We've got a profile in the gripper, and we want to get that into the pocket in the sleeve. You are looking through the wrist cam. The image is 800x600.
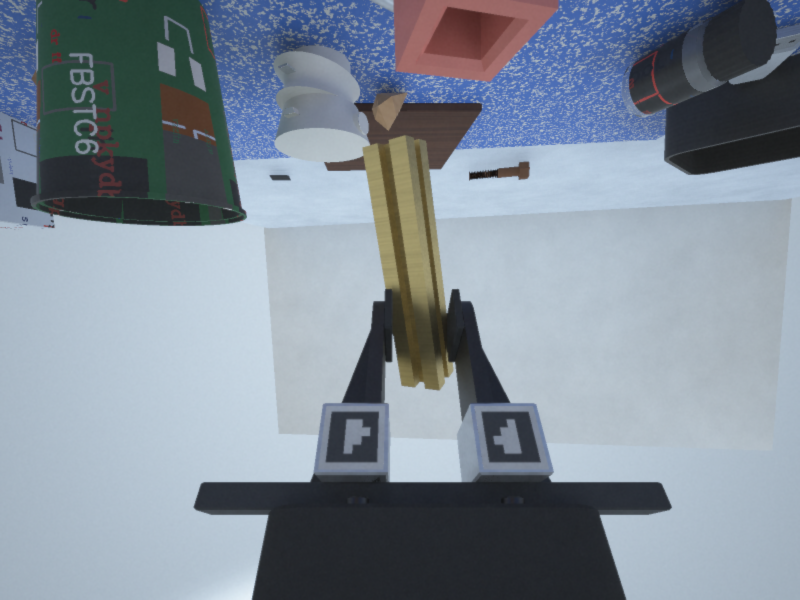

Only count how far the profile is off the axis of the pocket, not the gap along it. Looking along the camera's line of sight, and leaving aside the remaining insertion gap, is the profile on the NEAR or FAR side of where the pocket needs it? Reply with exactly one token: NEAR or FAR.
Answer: FAR
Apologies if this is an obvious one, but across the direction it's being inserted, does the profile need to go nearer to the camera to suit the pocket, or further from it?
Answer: nearer
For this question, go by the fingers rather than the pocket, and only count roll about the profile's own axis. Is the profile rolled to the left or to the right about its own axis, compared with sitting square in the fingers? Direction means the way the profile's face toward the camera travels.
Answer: left
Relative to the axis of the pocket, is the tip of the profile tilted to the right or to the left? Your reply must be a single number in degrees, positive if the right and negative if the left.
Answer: -6
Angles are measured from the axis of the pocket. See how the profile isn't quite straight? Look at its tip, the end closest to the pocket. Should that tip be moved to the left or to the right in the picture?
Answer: Right
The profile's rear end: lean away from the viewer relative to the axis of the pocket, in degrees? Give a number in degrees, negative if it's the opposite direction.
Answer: 10
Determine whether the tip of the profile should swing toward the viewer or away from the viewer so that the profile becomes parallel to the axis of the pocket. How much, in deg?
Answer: 10 deg away
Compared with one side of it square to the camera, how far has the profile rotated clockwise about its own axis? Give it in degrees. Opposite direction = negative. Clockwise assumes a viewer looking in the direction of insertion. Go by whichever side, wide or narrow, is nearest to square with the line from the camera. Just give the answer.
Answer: -27
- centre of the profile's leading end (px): (394, 144)
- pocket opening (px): (466, 44)
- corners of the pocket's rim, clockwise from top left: (448, 14), (516, 24), (481, 67), (423, 60)
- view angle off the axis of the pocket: 59 deg
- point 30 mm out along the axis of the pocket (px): (468, 179)
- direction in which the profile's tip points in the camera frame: [-0.15, -0.96, -0.25]
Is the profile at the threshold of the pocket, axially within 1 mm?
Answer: no
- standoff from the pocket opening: 0.0112 m
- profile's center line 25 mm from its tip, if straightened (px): (397, 224)
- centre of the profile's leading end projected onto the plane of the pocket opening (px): (393, 106)
